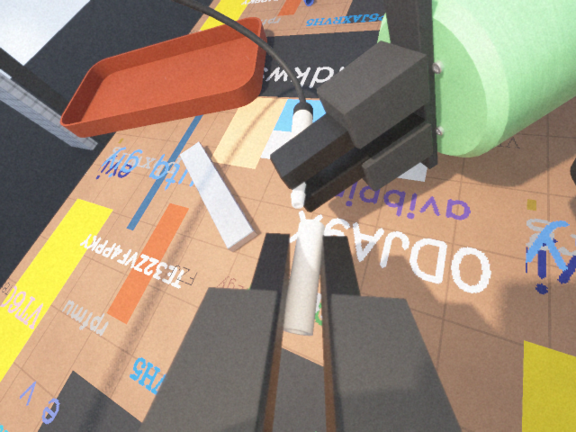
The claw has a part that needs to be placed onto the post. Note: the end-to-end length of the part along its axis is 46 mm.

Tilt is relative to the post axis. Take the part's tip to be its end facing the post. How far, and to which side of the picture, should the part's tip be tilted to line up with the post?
6° to the left
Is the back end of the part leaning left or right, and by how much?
Left, 6°
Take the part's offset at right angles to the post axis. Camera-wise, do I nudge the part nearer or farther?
nearer
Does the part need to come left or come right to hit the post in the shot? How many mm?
Left, 7 mm
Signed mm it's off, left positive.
-7 mm
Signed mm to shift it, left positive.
7 mm
